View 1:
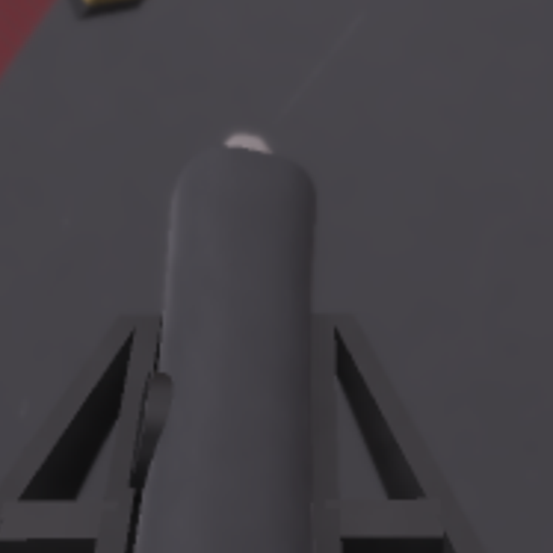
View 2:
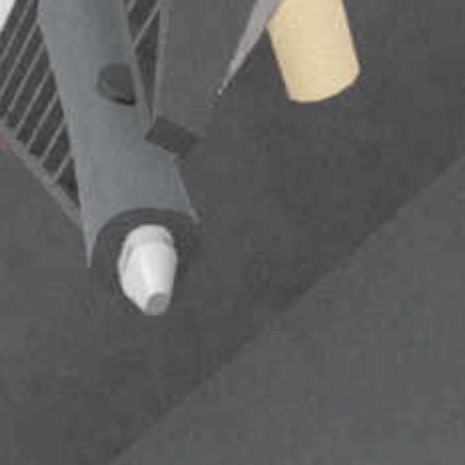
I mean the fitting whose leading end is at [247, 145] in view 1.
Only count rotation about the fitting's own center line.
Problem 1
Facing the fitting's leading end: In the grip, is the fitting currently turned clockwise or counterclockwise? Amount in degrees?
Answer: counterclockwise, 15°
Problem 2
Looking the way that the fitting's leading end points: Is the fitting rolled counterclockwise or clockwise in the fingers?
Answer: clockwise
